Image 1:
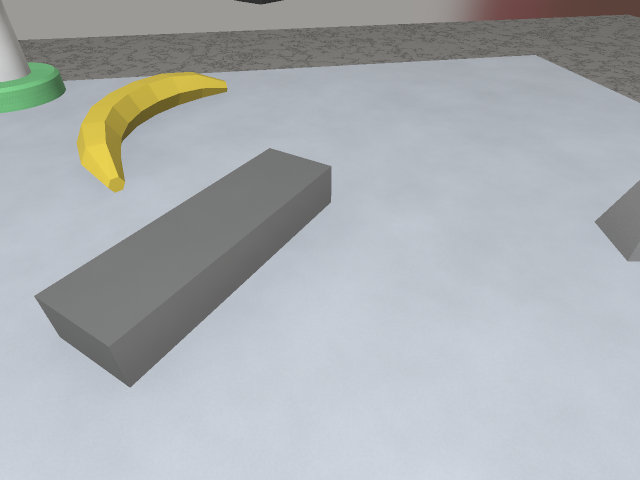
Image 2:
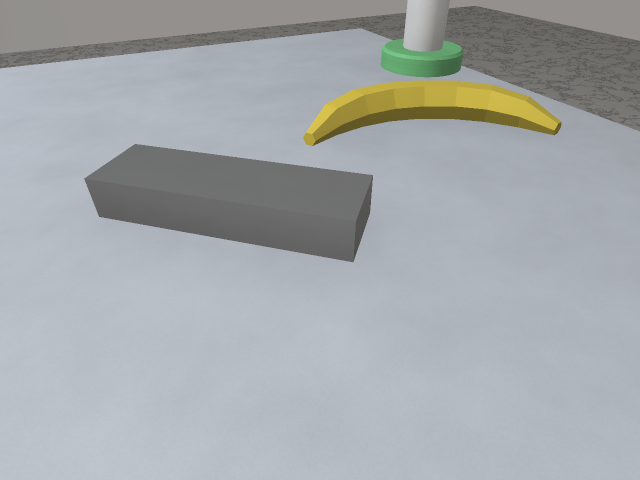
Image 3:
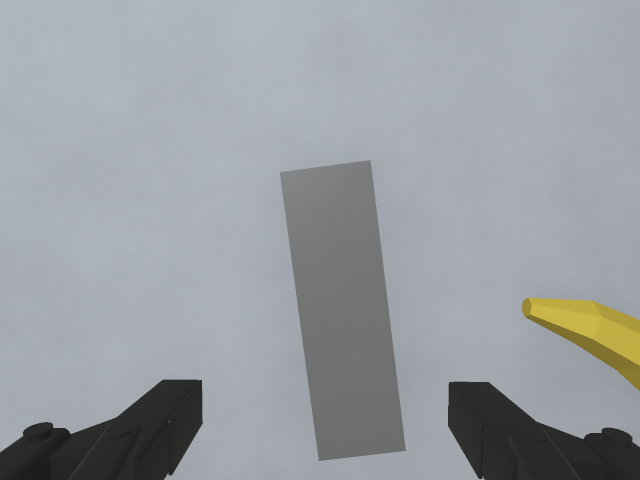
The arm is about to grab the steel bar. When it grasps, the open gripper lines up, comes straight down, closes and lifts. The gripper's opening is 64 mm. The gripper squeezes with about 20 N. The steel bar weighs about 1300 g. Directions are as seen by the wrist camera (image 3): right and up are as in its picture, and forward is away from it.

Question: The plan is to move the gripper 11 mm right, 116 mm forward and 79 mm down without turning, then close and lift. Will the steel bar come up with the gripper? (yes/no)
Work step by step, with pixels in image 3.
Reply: Open fingertips: [284, 458] and [399, 459]
Their height above the table: 10 mm
Way in: clear.
Between the pads: nothing. They close 3 mm to the side of it.
Answer: no
